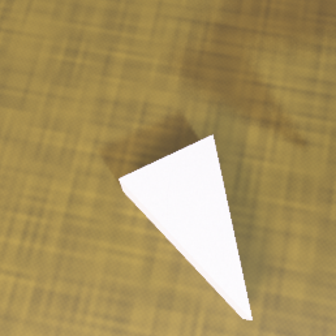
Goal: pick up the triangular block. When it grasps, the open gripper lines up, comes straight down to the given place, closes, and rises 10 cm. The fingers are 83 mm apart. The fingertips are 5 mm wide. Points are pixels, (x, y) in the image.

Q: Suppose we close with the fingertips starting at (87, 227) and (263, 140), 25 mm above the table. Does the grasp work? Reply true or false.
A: false
